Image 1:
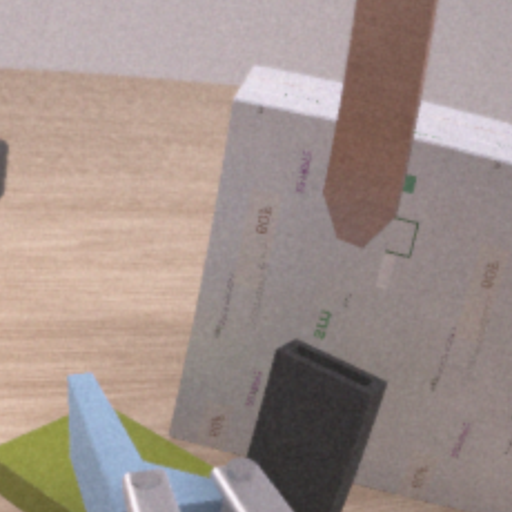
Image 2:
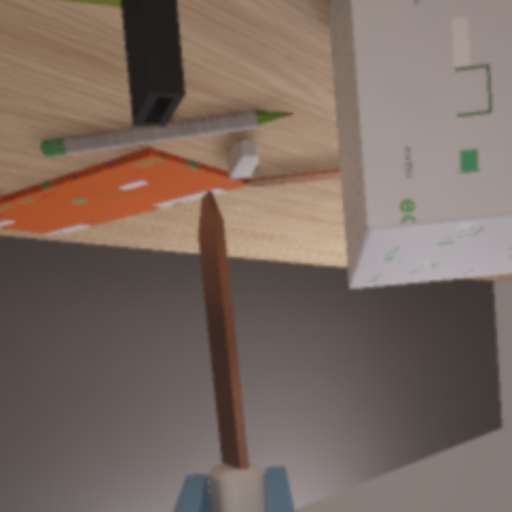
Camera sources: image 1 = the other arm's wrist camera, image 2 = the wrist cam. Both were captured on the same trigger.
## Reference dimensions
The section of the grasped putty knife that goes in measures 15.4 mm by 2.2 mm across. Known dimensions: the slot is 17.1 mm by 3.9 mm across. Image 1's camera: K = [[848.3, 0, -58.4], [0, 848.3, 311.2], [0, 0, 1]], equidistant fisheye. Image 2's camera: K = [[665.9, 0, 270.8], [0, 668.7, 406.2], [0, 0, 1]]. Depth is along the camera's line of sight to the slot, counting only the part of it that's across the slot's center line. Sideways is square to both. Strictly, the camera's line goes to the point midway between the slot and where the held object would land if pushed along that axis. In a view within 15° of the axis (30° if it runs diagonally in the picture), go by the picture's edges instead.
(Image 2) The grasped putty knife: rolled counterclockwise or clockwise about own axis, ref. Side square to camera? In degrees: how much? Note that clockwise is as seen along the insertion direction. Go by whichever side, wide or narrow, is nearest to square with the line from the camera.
clockwise, 17.4°
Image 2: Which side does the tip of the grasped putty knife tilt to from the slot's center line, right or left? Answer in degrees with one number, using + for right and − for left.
-0.8
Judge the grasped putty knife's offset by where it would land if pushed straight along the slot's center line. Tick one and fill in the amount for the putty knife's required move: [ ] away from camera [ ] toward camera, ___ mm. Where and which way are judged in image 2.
Away from camera, 3.4 mm
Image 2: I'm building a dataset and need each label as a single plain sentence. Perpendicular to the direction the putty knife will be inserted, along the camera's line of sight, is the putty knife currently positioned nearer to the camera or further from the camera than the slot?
It is positioned nearer to the camera.
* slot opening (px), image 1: (331, 365)
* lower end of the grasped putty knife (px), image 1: (350, 243)
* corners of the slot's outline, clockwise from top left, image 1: (290, 350), (300, 345), (373, 380), (365, 386)
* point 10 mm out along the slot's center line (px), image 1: (345, 318)
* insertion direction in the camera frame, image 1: [-0.06, 0.90, 0.43]
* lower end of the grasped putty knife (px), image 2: (206, 194)
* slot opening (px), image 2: (157, 110)
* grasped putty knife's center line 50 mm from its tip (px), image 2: (228, 398)
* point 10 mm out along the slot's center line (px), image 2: (161, 152)
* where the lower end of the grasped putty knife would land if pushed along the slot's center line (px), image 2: (198, 103)
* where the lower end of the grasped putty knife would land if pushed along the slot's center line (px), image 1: (325, 341)
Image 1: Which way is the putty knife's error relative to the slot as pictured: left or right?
Left
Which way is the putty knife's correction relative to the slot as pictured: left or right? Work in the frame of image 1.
Right
